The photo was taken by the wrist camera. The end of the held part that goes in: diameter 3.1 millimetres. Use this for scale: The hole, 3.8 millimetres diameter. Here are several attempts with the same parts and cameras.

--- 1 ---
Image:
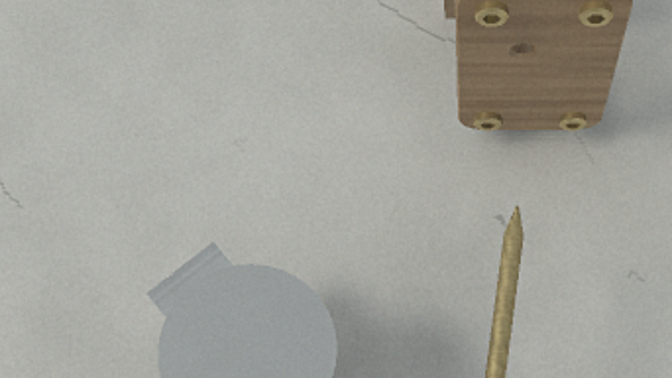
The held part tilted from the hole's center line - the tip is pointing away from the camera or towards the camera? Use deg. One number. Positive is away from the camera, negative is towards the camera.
-1
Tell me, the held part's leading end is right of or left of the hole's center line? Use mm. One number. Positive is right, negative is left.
-1.2
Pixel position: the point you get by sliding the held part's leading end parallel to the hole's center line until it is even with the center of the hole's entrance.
(516, 42)
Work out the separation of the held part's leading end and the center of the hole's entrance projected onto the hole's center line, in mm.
27.3 mm

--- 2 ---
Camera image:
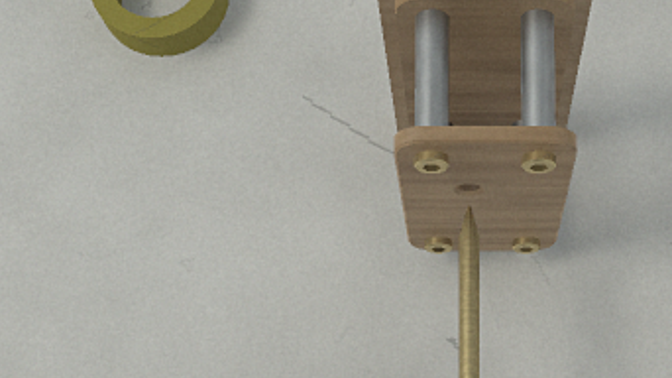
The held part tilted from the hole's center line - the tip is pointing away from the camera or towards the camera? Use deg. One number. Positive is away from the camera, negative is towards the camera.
0
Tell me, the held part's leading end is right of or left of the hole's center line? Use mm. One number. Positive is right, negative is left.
0.0
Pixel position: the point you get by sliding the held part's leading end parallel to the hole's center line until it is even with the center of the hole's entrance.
(469, 190)
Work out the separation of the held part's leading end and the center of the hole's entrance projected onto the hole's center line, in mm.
2.7 mm

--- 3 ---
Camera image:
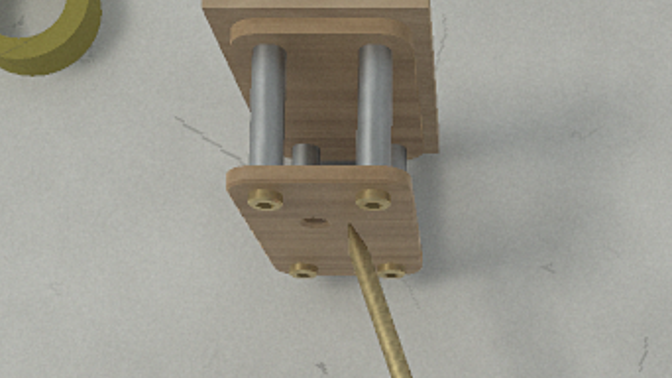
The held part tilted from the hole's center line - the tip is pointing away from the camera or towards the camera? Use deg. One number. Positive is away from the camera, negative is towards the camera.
3
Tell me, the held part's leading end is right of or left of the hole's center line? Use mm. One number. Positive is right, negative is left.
5.3
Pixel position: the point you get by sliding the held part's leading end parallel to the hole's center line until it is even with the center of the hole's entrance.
(349, 222)
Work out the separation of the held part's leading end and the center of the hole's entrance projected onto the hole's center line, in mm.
0.2 mm

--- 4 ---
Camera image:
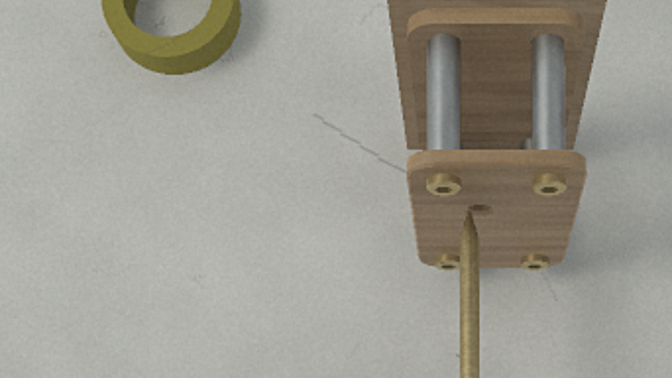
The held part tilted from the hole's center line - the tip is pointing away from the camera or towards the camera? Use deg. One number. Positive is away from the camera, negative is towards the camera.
3
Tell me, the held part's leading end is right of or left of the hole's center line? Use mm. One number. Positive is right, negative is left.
-1.7
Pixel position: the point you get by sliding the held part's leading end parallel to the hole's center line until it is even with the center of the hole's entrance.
(469, 208)
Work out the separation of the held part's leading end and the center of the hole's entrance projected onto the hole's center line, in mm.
0.4 mm

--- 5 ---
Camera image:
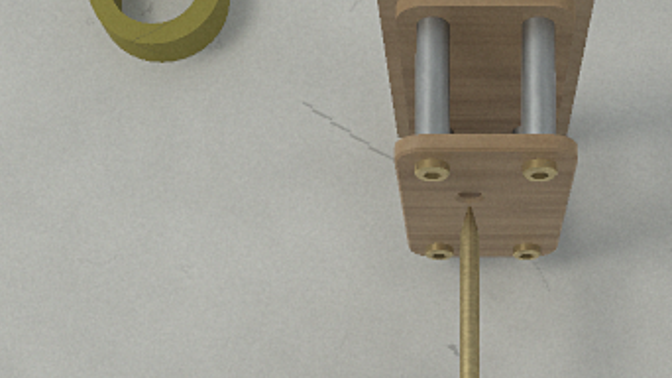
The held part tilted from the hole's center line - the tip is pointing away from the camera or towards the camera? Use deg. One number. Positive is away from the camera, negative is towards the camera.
0
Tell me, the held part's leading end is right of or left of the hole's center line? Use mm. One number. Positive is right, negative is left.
0.0
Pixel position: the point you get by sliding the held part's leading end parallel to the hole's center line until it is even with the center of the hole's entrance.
(469, 197)
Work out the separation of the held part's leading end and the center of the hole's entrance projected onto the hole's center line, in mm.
1.5 mm

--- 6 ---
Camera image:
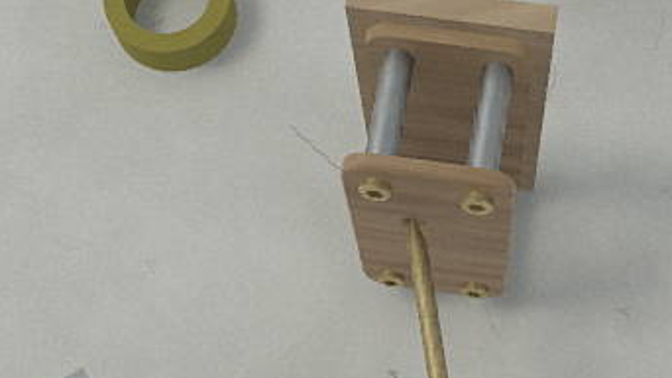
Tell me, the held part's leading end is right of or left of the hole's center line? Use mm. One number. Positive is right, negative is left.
-0.5
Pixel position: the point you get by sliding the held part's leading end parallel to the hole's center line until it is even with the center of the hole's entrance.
(413, 213)
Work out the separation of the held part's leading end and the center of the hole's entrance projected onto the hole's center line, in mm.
0.7 mm

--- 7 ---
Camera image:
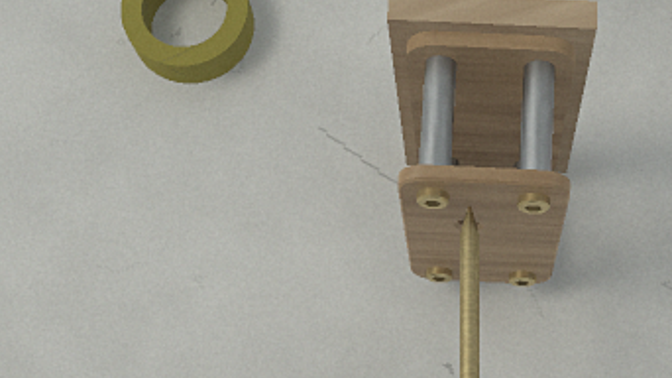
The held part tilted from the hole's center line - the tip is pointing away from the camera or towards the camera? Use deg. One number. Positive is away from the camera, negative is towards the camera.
-1
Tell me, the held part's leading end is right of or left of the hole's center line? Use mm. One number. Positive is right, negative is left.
0.1
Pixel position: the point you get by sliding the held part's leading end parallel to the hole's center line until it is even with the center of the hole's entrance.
(469, 200)
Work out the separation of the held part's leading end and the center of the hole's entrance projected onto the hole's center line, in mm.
1.0 mm

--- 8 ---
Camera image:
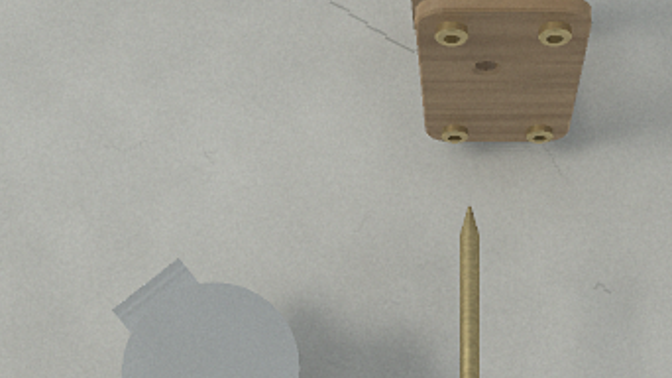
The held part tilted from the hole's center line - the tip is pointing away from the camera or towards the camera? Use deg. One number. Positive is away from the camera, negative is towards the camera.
1
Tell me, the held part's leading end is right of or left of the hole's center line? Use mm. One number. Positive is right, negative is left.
-2.7
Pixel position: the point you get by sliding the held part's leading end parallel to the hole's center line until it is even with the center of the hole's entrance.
(469, 59)
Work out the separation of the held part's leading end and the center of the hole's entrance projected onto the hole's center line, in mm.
24.4 mm
